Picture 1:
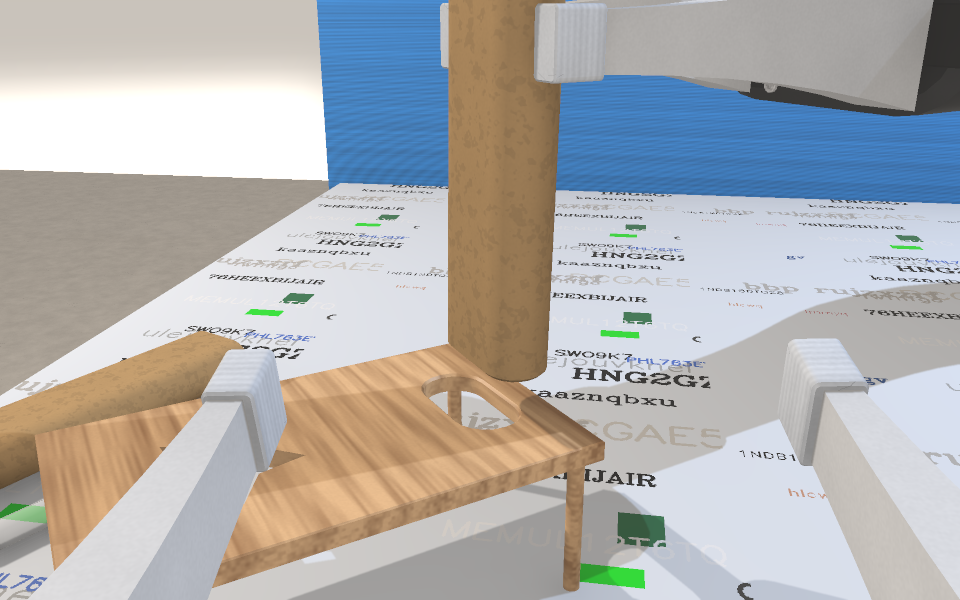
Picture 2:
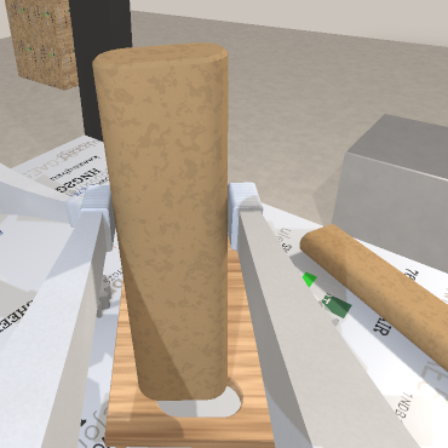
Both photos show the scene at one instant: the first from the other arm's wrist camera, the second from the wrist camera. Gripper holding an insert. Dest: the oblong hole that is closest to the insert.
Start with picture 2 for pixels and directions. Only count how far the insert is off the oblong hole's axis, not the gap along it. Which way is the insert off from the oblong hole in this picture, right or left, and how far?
Left, 7 mm

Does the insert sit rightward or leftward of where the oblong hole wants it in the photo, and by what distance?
Leftward, 7 mm

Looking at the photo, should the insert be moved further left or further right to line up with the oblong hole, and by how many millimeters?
Further right, 7 mm

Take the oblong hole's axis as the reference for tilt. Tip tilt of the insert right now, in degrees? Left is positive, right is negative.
-2°

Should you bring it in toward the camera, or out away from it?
Out away from it
